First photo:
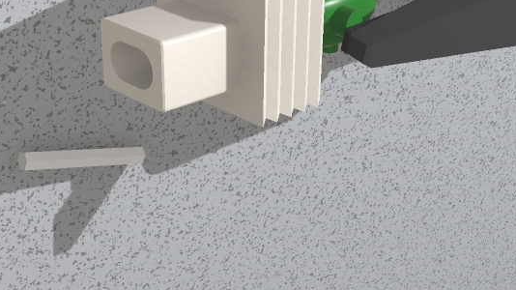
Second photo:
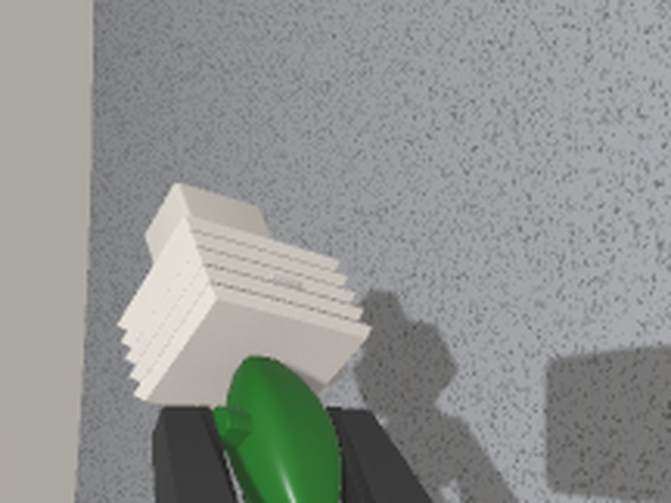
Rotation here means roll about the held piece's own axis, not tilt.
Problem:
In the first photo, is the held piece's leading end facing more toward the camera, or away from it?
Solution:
Toward
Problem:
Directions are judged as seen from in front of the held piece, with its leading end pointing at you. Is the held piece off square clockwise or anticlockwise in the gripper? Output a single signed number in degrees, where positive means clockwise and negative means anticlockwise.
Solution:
-13.0
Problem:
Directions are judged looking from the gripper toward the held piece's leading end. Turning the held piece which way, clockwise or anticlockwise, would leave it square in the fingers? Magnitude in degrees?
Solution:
Anticlockwise, 13.0 degrees
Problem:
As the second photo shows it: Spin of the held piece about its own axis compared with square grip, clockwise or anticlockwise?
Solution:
Clockwise
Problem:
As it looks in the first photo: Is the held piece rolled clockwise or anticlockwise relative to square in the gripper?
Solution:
Anticlockwise
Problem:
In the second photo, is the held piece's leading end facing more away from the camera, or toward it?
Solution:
Away
